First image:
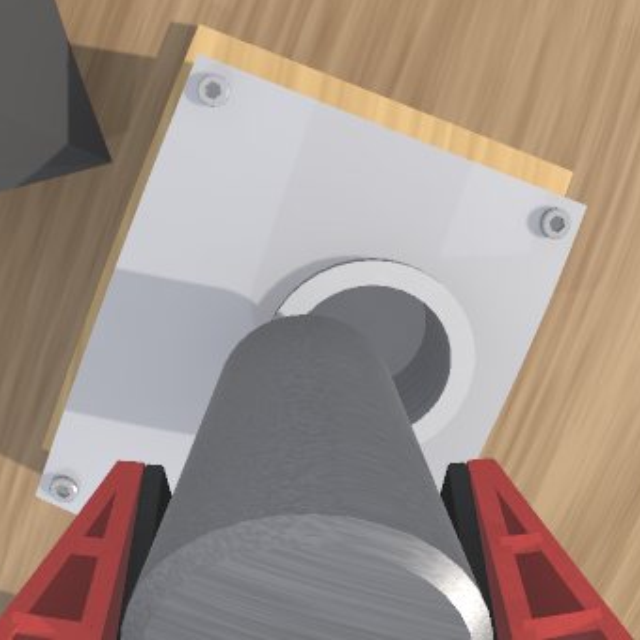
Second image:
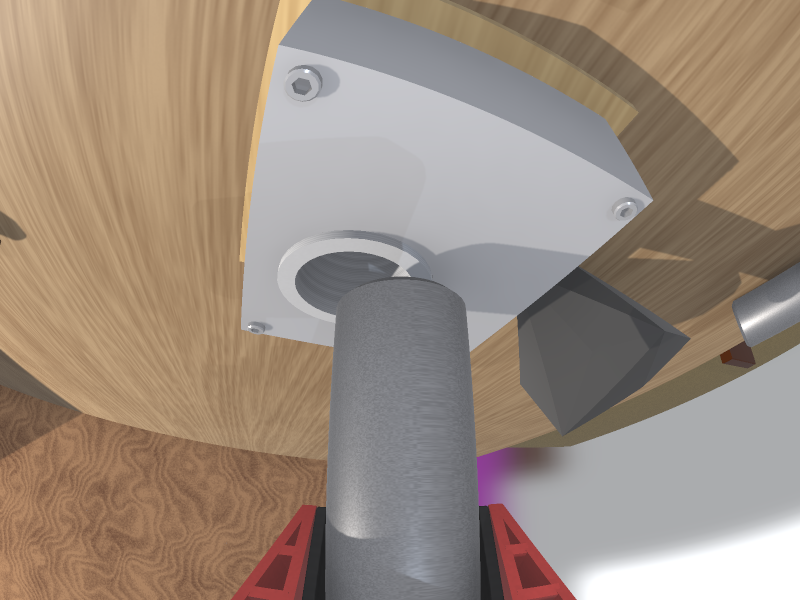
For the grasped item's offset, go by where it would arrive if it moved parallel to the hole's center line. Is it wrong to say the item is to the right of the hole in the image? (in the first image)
Yes
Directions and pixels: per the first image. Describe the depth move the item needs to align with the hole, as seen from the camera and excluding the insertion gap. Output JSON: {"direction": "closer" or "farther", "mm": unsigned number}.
{"direction": "closer", "mm": 1.3}
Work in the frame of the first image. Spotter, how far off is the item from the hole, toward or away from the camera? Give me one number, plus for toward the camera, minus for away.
-1.3 mm
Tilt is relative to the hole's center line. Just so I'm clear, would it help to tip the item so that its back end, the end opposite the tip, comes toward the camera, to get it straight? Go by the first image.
No
